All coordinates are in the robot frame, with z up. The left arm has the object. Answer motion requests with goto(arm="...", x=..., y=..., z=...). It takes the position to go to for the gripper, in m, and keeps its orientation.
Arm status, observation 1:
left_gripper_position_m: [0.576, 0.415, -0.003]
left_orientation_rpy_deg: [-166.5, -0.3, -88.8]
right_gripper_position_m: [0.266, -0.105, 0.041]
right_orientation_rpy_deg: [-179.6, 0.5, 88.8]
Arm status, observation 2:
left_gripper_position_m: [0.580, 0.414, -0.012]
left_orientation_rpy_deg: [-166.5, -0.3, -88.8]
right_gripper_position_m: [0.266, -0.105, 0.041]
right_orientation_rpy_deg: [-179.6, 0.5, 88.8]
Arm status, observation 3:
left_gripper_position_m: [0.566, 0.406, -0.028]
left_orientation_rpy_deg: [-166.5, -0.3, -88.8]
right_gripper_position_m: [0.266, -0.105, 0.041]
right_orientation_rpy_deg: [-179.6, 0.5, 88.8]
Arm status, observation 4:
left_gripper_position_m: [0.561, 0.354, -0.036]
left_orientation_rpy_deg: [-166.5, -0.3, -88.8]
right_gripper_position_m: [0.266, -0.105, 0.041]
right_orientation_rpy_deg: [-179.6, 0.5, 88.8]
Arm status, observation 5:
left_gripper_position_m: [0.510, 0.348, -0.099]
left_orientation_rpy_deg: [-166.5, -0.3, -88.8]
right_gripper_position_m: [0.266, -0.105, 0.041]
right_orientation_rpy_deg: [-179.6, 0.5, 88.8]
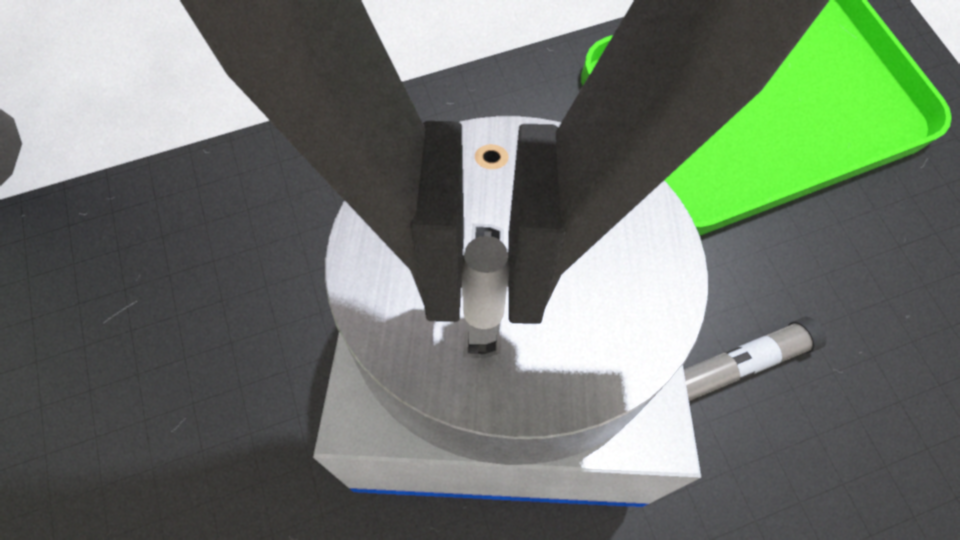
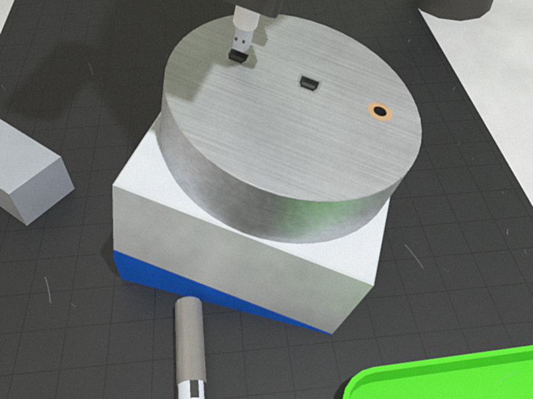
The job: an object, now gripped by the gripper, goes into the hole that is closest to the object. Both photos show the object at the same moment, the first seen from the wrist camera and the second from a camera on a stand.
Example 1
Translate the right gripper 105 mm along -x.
goto(arm="right", x=0.161, y=-0.105, z=0.041)

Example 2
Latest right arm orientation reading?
[-179.6, 0.5, 88.8]
